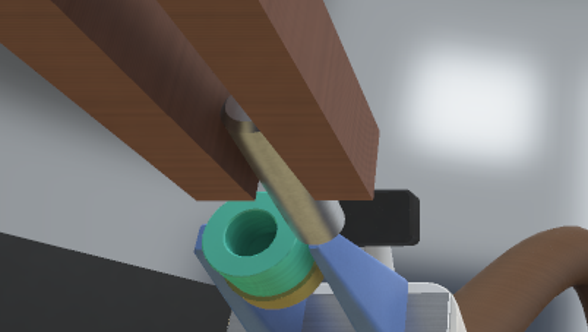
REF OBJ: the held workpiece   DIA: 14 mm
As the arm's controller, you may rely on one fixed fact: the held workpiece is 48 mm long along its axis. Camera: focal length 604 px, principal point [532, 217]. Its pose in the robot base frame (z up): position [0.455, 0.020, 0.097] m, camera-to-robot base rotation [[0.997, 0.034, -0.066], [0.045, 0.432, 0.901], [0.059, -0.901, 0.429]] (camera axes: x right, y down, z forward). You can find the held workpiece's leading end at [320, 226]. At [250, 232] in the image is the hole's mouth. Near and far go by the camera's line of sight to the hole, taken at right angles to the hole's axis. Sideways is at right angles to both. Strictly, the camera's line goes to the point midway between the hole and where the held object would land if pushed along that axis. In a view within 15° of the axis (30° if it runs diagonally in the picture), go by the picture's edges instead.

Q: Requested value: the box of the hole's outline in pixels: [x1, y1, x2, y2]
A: [224, 210, 276, 255]
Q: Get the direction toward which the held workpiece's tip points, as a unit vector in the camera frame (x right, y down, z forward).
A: [0.00, 0.54, 0.84]
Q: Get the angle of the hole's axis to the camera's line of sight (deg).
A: 34
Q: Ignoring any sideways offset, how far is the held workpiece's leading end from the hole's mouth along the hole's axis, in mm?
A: 5.8 mm
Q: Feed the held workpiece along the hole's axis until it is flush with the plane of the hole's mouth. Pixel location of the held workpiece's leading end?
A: [326, 234]
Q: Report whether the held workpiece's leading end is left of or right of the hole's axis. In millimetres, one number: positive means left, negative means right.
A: -15.2
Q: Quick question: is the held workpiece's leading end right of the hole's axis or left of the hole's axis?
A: Right
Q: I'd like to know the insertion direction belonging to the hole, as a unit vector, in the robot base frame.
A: [-0.05, 1.00, -0.01]
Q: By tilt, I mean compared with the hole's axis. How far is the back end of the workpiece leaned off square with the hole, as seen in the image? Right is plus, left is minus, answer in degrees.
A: 4°
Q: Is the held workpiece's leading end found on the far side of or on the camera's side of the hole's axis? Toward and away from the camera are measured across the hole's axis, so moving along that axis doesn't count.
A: Camera's side
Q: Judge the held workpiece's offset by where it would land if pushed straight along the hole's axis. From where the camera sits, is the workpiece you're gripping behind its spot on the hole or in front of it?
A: In front
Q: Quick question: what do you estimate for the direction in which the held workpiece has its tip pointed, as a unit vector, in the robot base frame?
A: [-0.04, 0.99, -0.13]
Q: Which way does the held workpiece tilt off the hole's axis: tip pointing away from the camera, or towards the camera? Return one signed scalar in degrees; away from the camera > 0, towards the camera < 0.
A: -5
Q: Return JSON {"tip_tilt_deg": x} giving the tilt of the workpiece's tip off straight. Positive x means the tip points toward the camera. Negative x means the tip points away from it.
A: {"tip_tilt_deg": 5}
